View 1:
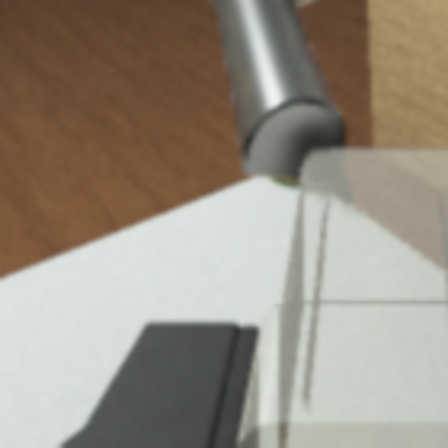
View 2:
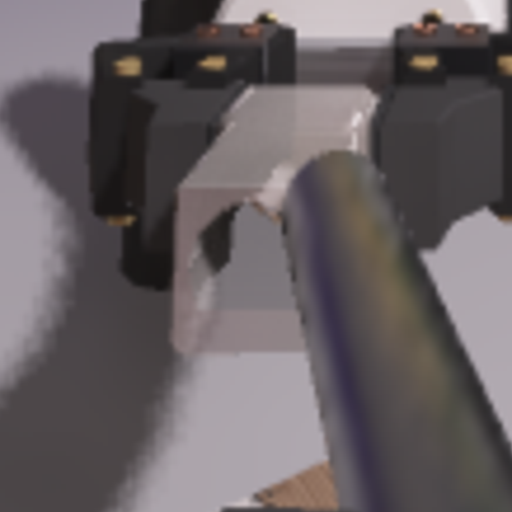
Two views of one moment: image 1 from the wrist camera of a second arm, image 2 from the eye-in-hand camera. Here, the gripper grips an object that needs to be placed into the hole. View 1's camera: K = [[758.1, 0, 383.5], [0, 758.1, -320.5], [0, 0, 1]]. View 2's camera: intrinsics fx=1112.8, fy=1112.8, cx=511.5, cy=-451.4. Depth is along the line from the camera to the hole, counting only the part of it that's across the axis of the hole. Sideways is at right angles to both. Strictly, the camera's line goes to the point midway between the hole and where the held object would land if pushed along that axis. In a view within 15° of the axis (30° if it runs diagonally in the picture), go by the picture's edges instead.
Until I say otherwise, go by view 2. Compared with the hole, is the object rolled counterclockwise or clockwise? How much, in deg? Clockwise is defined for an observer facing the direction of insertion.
counterclockwise, 18°
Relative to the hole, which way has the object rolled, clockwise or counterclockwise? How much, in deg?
counterclockwise, 18°
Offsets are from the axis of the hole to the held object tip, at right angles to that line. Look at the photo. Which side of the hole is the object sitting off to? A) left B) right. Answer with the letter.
B
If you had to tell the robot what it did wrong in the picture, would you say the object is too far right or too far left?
I'd say it's too far right.
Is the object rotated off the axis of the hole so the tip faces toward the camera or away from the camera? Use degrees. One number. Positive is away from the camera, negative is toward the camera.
9
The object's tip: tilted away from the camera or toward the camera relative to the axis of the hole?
away
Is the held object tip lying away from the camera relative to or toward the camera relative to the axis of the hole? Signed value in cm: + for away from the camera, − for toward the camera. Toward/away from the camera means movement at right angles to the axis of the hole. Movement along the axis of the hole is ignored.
-1.25
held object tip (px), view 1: (297, 153)
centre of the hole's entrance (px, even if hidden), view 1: (384, 226)
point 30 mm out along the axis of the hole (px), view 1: (384, 98)
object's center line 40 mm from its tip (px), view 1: (257, 18)
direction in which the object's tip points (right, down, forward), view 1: [0.29, 0.02, -0.96]
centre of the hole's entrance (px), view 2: (249, 268)
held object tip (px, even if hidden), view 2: (334, 206)
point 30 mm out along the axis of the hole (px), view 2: (178, 400)
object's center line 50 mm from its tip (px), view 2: (404, 416)
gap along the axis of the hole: 0.20 cm
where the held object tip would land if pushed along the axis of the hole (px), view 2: (337, 200)
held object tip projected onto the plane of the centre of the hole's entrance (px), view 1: (295, 162)
